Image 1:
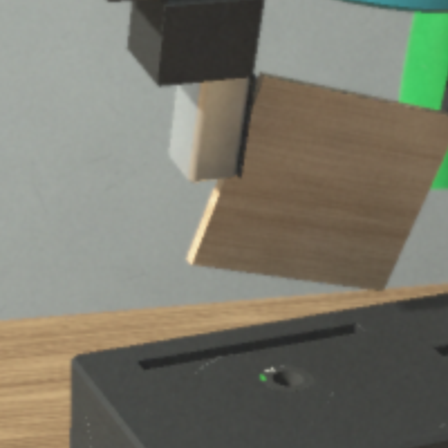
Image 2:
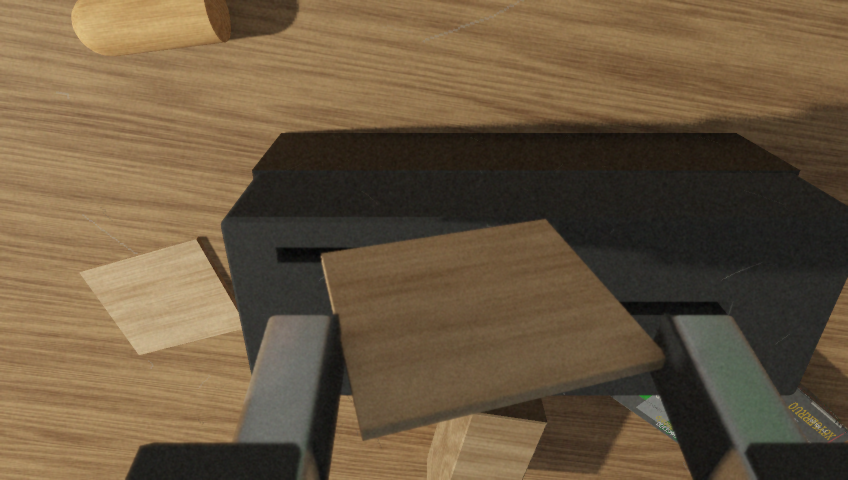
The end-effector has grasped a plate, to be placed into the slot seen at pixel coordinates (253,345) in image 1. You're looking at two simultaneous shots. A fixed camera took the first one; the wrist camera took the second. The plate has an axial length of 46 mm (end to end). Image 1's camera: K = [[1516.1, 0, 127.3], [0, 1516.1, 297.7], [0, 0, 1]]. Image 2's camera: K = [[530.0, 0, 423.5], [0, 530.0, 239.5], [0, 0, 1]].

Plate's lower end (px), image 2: [438, 239]

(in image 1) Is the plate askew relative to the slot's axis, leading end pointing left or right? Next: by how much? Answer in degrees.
17.5° left

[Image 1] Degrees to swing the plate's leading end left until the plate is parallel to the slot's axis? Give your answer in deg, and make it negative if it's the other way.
-17.5
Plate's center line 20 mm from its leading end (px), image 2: [469, 294]

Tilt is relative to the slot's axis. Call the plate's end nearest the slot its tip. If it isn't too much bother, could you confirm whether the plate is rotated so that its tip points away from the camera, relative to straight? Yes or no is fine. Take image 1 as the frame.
No
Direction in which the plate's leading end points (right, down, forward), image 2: [-0.28, -0.55, 0.78]
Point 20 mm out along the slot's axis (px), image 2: [379, 300]
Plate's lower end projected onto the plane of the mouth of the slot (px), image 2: [437, 219]
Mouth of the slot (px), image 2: [385, 255]
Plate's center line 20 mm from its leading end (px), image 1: [320, 200]
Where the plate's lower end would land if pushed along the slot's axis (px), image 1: [285, 317]
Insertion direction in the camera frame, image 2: [0.00, -0.48, 0.88]
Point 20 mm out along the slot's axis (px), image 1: [258, 265]
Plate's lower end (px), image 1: [288, 276]
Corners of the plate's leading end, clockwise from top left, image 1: [186, 259], [377, 286], [383, 292], [191, 265]

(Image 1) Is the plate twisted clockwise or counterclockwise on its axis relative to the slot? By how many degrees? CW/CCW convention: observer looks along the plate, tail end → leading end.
0.0°

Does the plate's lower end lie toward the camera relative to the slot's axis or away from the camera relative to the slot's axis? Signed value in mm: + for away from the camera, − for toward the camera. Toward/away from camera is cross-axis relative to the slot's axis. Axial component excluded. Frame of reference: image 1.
16

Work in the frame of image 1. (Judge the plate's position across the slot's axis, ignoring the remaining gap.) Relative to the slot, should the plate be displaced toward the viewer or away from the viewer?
Toward the viewer

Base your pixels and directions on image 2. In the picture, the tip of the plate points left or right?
left
